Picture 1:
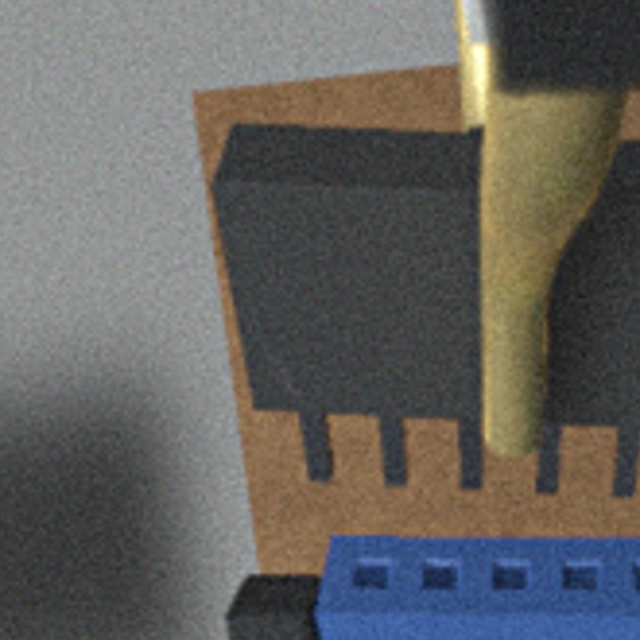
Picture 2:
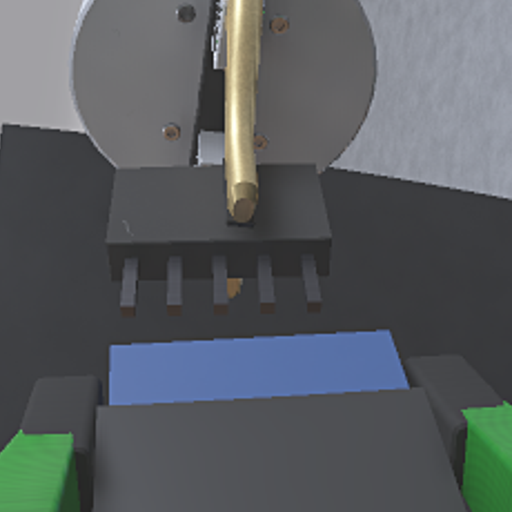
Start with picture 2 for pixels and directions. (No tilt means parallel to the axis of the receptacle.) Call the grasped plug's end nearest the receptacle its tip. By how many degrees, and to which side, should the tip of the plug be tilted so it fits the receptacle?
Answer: 4° to the right

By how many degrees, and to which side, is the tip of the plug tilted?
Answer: 4° to the left

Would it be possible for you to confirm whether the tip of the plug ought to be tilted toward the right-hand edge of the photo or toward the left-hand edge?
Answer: It ought to be tilted toward the right-hand edge.

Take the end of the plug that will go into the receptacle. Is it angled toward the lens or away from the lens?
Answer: Away from the lens

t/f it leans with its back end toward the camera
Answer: true

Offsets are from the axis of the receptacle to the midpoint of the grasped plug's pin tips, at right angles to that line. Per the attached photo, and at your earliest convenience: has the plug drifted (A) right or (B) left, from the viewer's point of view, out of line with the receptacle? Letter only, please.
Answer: B

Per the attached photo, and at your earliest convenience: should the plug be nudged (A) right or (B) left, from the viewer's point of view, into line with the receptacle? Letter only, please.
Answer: A

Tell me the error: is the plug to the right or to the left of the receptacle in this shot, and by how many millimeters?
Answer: To the left, 4 millimeters
